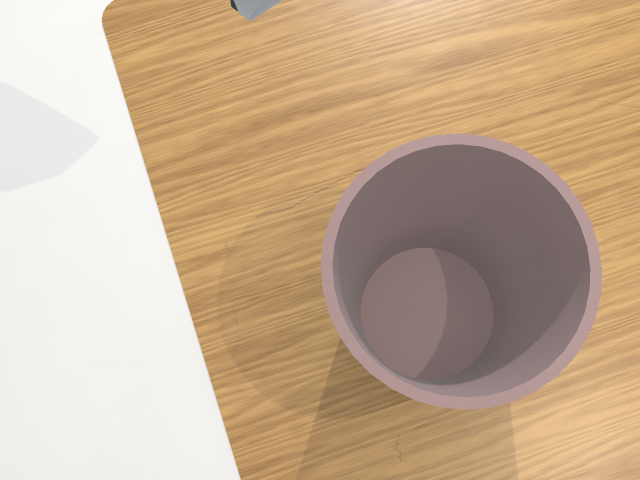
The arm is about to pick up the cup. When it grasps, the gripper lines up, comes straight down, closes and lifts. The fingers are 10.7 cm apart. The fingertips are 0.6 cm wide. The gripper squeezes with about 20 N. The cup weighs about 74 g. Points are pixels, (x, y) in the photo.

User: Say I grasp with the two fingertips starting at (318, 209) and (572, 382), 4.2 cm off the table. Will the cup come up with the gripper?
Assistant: Yes.
